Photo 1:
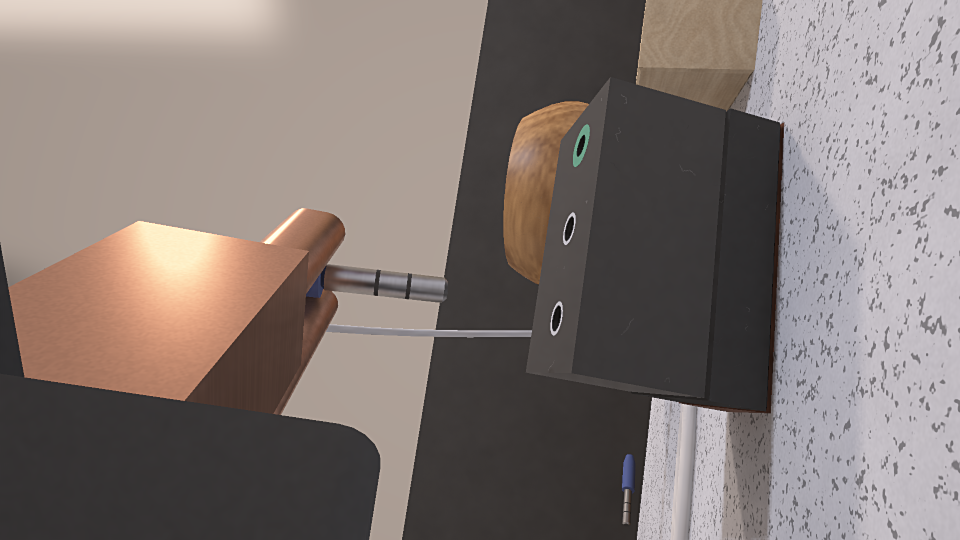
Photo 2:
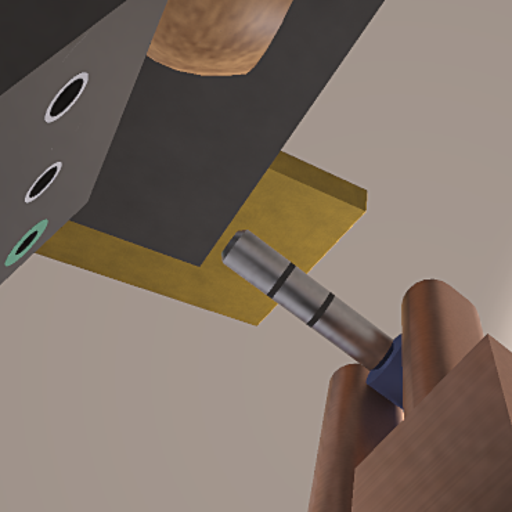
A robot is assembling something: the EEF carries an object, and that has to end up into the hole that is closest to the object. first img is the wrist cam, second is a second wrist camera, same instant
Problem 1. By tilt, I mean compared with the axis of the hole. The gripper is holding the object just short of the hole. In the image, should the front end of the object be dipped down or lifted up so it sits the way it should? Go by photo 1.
down
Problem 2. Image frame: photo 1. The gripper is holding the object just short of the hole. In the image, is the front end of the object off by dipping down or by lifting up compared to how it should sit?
up
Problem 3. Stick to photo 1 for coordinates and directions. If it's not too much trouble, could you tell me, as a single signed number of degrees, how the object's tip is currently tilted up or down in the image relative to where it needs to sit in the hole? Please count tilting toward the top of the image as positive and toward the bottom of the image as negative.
+5.1°
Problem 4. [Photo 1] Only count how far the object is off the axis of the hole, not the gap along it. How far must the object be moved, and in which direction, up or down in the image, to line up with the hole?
1.3 mm down
